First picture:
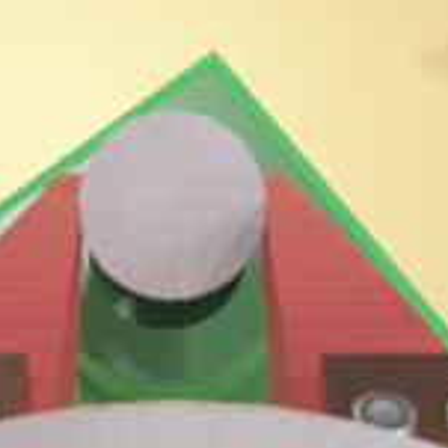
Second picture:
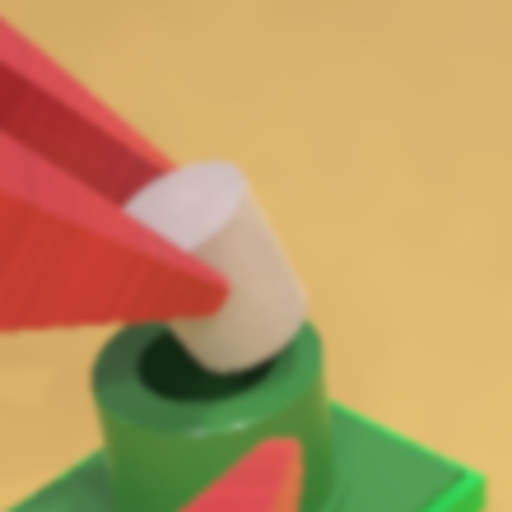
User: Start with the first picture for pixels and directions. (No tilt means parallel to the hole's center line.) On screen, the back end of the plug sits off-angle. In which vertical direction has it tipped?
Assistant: Down
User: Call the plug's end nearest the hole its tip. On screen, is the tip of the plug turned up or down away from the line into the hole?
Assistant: up
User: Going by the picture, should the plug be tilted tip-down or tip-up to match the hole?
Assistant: tip-down
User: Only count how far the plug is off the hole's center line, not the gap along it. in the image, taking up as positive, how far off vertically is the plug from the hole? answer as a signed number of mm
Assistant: +7.3 mm
